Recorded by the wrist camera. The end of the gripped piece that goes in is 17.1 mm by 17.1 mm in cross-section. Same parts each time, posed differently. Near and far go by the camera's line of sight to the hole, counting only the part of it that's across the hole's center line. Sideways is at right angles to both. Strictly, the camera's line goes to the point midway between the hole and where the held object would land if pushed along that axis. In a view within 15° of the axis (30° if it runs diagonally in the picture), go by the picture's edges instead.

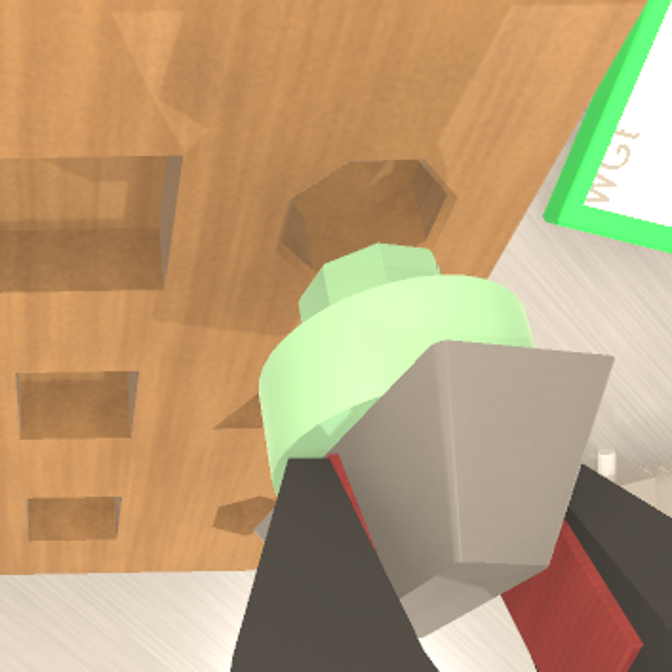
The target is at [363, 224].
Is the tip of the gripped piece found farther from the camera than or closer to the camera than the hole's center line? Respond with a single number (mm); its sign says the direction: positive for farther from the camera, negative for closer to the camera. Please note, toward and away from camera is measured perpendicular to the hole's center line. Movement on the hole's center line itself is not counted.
2.2
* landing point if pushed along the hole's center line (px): [359, 237]
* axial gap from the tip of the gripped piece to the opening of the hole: 8.6 mm

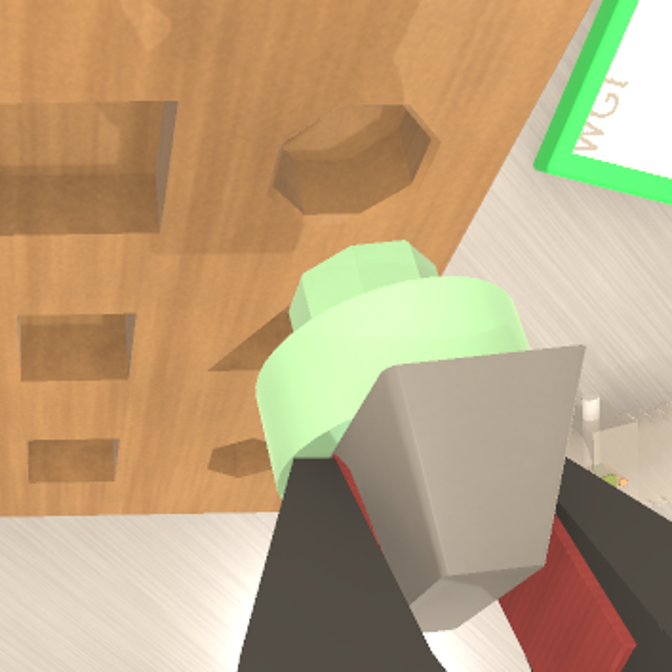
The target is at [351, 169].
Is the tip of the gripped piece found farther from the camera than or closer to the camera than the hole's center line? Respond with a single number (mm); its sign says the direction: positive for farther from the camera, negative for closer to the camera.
-1.1
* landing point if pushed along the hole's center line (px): [337, 167]
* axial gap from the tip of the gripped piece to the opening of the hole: 19.9 mm

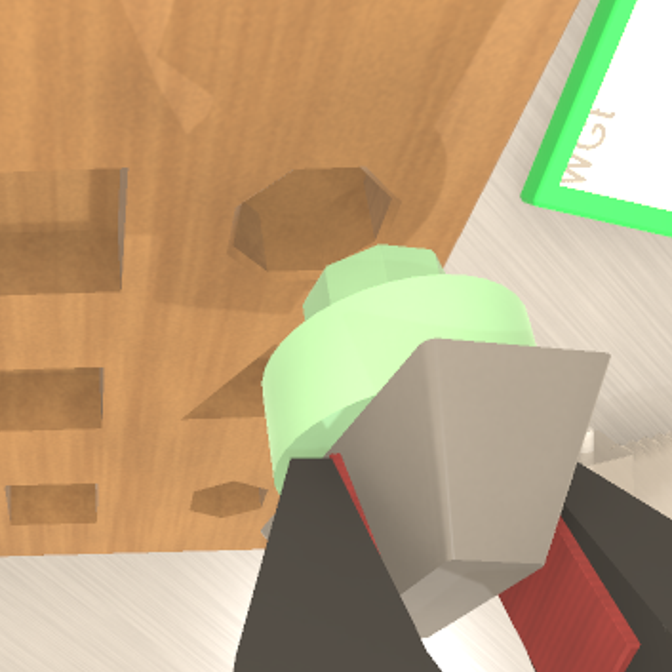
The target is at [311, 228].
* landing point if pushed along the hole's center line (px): [362, 227]
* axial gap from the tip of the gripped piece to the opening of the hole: 10.3 mm

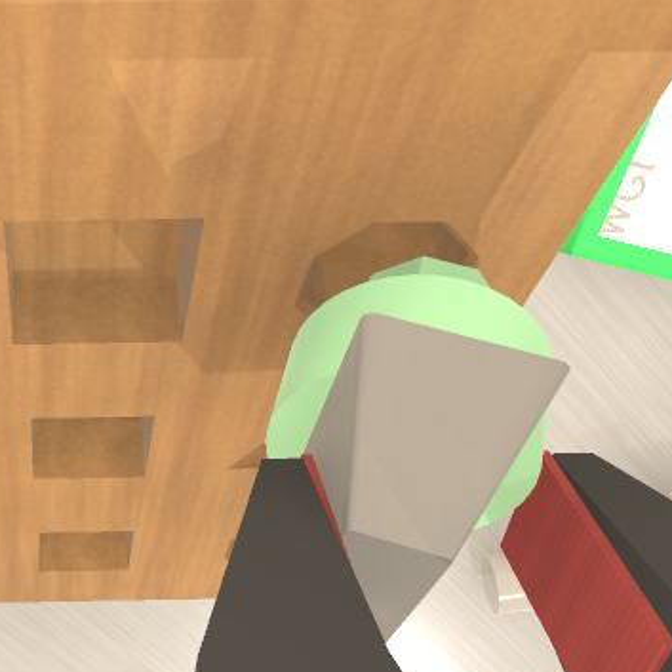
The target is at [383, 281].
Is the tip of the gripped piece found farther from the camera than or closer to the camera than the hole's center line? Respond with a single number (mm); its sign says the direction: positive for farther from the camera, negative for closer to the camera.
3.8
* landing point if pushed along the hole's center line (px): [424, 288]
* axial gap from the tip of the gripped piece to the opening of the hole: 3.1 mm

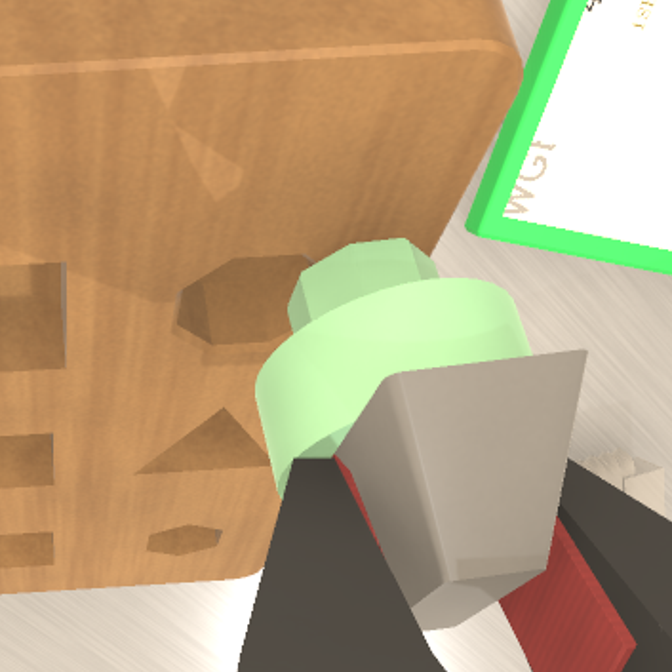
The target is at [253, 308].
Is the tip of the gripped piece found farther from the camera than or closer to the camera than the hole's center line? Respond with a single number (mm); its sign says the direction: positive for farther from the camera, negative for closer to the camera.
-1.8
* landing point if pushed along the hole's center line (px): [355, 274]
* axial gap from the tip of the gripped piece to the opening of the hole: 0.9 mm

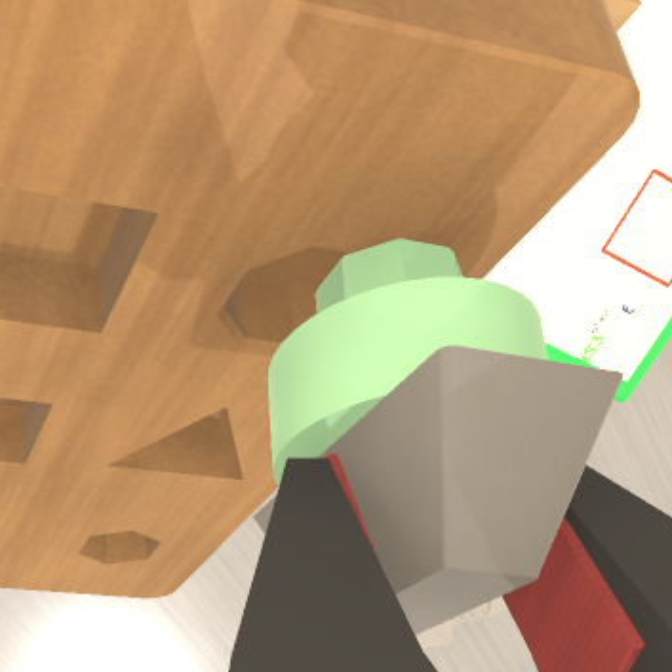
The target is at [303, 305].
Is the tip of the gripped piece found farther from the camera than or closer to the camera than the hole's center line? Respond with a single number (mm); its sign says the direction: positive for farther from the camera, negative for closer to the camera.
-2.8
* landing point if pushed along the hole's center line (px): [386, 271]
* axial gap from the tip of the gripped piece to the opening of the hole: 1.7 mm

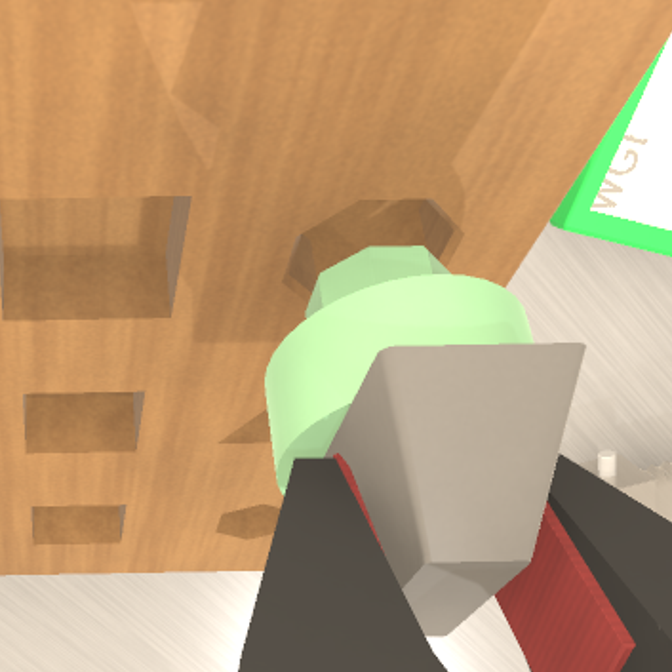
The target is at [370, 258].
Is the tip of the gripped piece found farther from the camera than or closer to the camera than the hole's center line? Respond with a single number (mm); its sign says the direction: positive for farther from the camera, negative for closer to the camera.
0.0
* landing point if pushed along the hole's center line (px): [370, 258]
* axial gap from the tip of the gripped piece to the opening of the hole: 4.9 mm

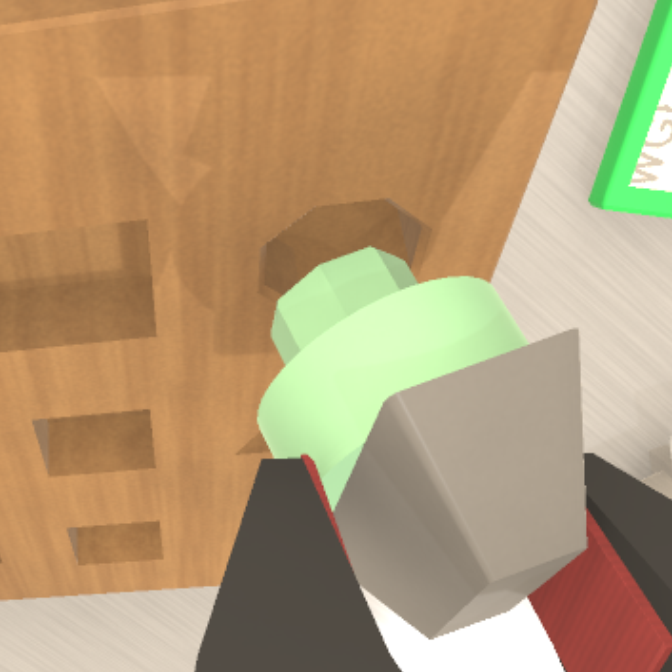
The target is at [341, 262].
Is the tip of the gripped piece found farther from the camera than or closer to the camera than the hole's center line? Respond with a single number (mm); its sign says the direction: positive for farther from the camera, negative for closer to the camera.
-2.5
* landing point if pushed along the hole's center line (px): [326, 253]
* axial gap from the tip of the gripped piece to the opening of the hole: 6.8 mm
